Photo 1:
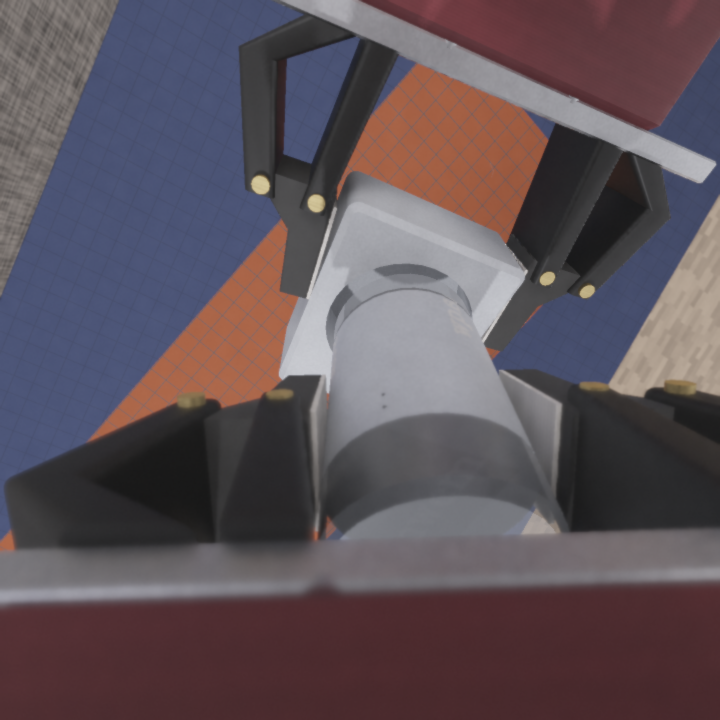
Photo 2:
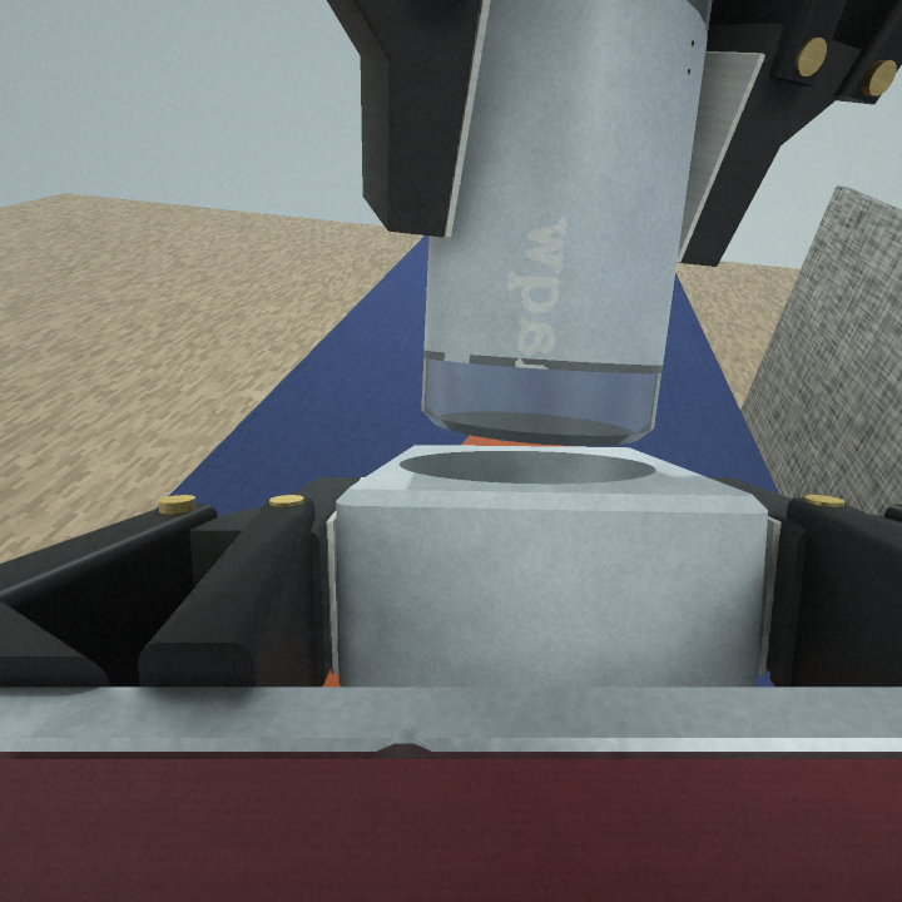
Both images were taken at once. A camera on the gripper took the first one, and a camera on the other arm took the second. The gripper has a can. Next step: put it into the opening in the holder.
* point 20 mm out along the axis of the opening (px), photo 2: [525, 359]
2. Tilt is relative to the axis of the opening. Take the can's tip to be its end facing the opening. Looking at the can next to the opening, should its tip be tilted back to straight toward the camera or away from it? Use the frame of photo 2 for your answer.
Its tip should be tilted back toward the camera.
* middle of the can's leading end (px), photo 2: [533, 425]
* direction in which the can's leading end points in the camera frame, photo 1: [-0.01, -0.56, 0.83]
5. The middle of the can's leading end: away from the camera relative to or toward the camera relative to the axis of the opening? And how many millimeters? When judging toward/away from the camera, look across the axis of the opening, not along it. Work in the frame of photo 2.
3.3 mm toward
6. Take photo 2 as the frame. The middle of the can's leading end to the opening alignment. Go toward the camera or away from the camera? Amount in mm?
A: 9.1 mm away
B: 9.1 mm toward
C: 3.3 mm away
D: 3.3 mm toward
C
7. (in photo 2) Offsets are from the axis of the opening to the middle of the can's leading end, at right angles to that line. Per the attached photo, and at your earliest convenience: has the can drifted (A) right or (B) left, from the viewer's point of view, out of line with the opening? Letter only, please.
A
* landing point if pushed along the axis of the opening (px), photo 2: [532, 465]
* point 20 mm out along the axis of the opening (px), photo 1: [405, 370]
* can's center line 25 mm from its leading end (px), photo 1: [410, 383]
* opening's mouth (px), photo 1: [398, 329]
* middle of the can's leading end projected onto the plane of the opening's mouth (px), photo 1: [399, 320]
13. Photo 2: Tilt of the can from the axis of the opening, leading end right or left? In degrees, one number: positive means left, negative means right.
3.9
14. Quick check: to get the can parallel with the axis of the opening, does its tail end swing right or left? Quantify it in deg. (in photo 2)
3.9° left
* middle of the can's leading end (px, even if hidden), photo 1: [401, 334]
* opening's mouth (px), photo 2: [523, 463]
